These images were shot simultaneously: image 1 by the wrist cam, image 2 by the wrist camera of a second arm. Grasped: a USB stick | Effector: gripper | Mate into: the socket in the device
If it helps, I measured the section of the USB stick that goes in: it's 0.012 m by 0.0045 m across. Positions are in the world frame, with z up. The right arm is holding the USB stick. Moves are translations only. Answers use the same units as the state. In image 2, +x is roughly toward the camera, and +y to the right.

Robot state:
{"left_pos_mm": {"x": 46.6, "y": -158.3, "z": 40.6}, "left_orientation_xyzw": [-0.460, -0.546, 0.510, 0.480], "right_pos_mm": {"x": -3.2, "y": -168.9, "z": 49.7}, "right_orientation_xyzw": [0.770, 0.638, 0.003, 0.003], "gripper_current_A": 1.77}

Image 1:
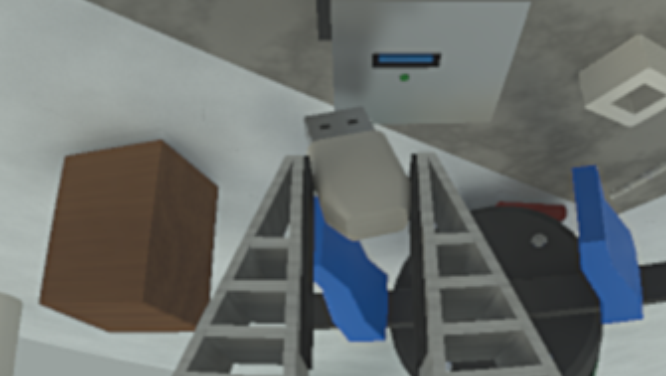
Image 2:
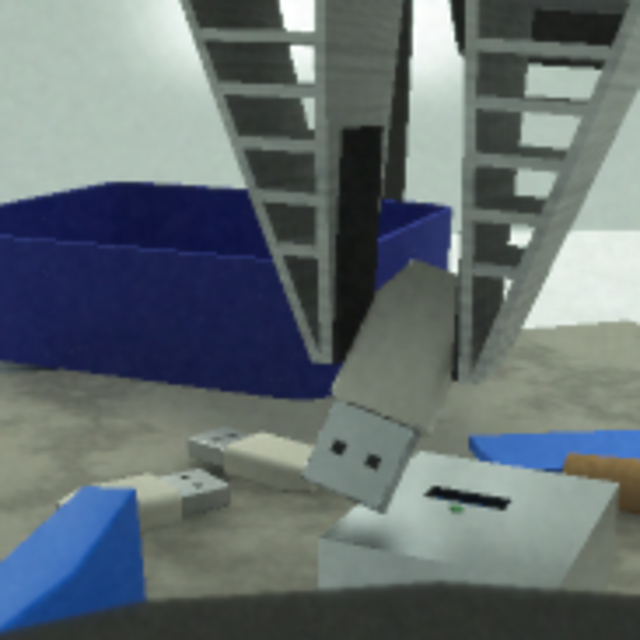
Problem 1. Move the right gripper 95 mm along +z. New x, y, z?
{"x": -3.2, "y": -168.9, "z": 144.7}
